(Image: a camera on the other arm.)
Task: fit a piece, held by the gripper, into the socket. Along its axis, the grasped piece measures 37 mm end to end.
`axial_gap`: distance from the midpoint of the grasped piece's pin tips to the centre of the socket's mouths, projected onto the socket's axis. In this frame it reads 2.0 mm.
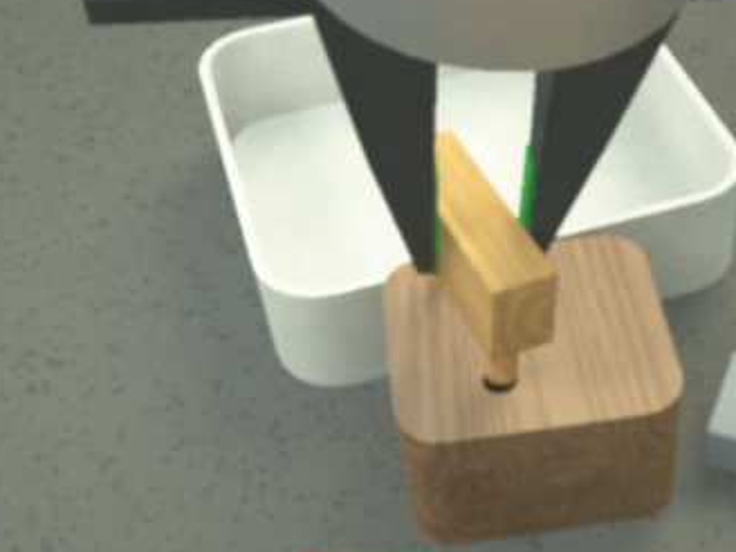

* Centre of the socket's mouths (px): (490, 326)
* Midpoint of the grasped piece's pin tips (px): (469, 324)
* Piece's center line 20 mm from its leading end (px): (470, 262)
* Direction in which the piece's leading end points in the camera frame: [-0.05, 0.68, 0.73]
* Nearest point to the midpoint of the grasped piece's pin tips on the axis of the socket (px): (490, 320)
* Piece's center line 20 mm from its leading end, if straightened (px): (463, 262)
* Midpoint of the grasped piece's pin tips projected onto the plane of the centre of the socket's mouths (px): (470, 330)
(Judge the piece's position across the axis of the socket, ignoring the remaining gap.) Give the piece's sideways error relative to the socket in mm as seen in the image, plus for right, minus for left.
-4.9 mm
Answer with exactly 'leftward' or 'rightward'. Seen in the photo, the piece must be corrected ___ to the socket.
rightward
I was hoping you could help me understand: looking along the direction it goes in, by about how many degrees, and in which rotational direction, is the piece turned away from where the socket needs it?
18° counterclockwise
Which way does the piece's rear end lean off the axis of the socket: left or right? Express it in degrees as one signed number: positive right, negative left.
4
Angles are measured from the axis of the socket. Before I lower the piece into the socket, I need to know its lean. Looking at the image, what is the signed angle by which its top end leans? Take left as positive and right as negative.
-4°
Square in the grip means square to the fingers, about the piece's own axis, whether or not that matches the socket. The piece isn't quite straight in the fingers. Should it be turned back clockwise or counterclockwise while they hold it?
It should be turned back clockwise, 18 degrees.
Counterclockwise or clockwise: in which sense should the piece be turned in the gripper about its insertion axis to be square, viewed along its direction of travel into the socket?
Clockwise
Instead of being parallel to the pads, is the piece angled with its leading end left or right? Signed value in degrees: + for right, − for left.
0
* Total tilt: 4 degrees
